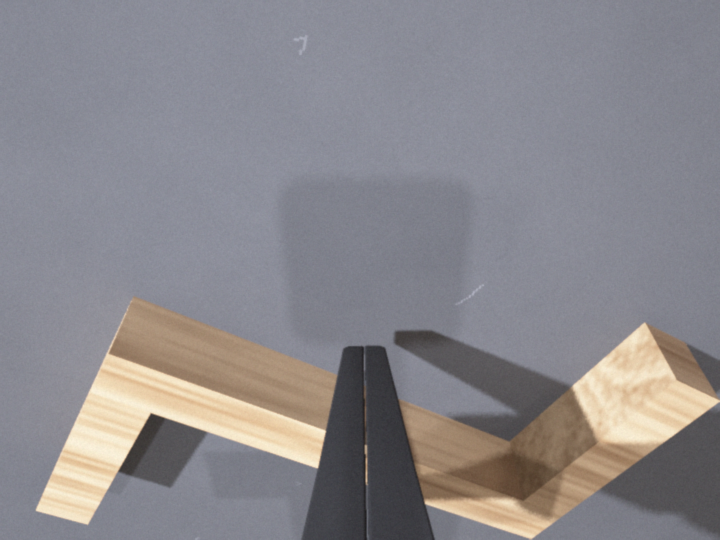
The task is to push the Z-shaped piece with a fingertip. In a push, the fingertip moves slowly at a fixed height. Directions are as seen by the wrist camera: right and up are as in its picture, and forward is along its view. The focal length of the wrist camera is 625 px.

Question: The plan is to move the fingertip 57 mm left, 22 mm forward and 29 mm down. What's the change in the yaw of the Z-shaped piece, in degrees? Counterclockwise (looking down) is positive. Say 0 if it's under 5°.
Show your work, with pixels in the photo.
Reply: The push goes from [364, 351] to [165, 443].
In the photo, it goes mostly left.
The center of mass is at [351, 428]. Projected to the push's height, it's at [350, 438].
The push's line passes above the center of mass.
Pushing left, above the center of mass, turns it counterclockwise.
Answer: 18
